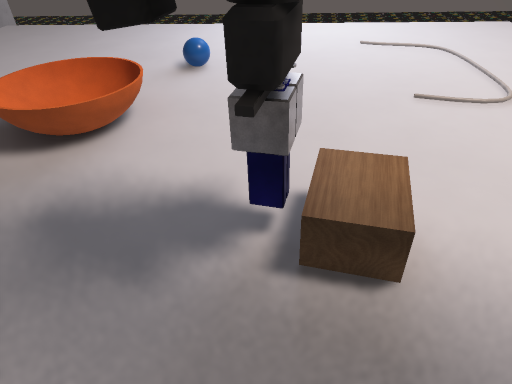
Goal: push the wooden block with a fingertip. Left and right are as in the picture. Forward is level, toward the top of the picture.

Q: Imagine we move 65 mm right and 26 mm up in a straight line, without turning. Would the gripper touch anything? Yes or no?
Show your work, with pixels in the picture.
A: Path of the gripper's tip: [269, 197] to [370, 160]
Height above the table: 19 mm to 45 mm
After 19 mm, a finger hits the wooden block at [313, 188].
Answer: Yes
